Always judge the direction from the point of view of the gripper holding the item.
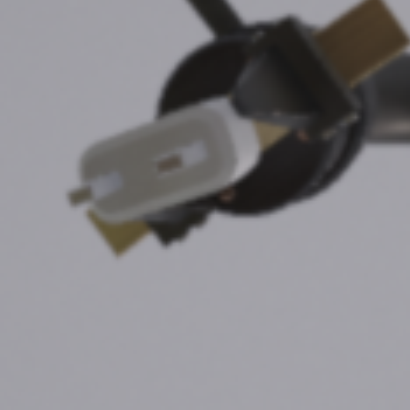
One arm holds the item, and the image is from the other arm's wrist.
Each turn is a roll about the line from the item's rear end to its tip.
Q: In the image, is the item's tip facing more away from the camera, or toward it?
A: Toward
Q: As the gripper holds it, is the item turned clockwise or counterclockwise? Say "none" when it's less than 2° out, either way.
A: Counterclockwise
